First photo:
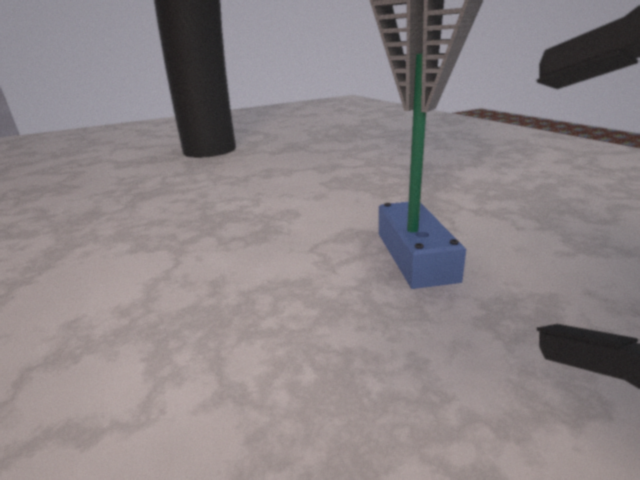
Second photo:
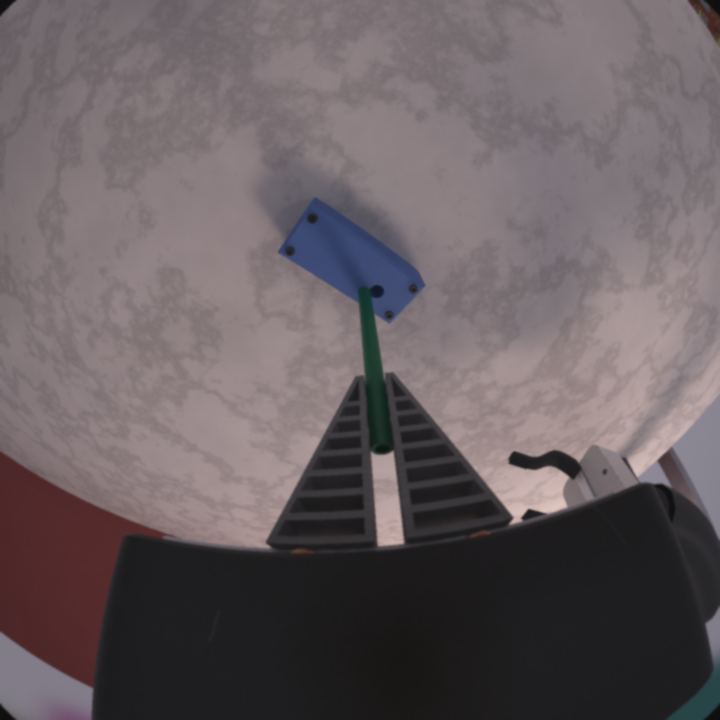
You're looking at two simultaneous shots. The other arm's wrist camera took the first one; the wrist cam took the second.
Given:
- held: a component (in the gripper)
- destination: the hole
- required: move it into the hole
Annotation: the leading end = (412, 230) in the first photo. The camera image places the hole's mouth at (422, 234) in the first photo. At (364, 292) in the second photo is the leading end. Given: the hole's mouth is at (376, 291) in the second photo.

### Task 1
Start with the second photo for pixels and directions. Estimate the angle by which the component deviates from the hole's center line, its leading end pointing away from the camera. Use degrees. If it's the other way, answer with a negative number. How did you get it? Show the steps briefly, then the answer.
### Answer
If it were straight, the component would be seen about 26° from end-on
It's seen about 27° from end-on
Its tail end leans 27 - 26 = 1° away from the camera, so its leading end points toward the camera
Answer: -1
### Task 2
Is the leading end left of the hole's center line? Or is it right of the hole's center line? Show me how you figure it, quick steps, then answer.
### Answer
Leading end at (364, 292), hole at (376, 291)
Gap along the axis ≈ 1.0 mm
Pushed straight in, it lands at (364, 291)
Its miss has a component of 12.6 px left
Scale that way ≈ 1.77 px/mm
Offset = 12.6 / 1.77 = 7.1 mm
Answer: Left
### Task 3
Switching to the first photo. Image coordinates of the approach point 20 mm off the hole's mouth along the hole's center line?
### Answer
(424, 205)
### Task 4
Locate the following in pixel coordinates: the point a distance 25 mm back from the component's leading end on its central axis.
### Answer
(414, 193)
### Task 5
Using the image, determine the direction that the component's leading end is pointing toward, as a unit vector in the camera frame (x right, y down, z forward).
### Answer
[0.06, 0.88, 0.47]
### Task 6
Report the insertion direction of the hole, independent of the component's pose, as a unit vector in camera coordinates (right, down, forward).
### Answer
[0.06, 0.89, 0.45]
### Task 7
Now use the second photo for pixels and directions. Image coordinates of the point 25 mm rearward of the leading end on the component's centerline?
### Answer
(367, 314)
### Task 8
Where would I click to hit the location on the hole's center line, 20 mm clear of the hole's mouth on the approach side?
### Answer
(379, 308)
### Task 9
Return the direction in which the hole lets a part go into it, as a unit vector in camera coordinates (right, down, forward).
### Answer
[-0.03, -0.62, 0.78]
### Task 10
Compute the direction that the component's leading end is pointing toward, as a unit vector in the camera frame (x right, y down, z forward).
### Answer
[-0.04, -0.63, 0.78]
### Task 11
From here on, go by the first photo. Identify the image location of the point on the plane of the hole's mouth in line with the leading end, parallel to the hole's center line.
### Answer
(412, 231)
